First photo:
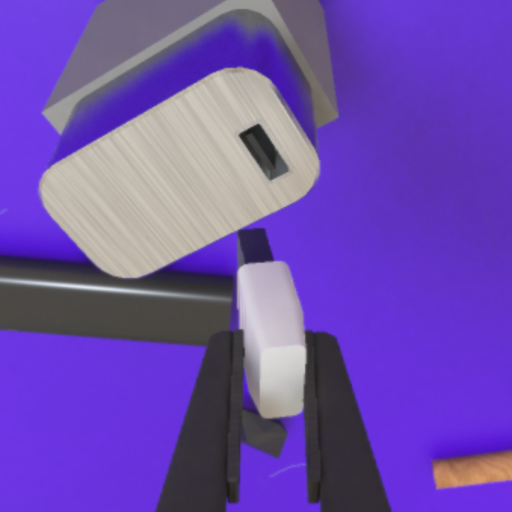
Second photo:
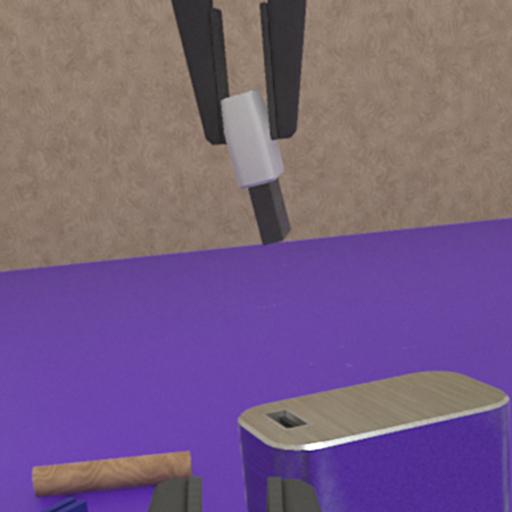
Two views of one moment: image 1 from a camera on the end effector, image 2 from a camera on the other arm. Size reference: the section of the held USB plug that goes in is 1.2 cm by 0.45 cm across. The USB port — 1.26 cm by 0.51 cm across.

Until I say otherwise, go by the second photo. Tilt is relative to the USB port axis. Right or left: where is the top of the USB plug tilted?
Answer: left

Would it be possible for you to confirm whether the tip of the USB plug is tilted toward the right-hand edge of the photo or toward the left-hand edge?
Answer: It is tilted toward the right-hand edge.

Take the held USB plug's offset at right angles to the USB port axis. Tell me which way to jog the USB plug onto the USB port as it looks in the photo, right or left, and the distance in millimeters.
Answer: Left, 1.3 millimeters

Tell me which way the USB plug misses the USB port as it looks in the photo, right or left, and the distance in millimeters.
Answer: Right, 1.3 millimeters

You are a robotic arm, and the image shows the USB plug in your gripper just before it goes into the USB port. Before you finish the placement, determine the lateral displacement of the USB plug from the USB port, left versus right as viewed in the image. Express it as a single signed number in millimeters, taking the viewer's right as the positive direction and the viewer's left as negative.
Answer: +1.3 mm

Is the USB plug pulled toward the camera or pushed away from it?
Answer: pulled

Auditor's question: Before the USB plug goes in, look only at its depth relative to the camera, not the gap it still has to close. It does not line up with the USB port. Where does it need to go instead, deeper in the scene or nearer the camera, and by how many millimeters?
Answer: Deeper in the scene, 3.1 mm
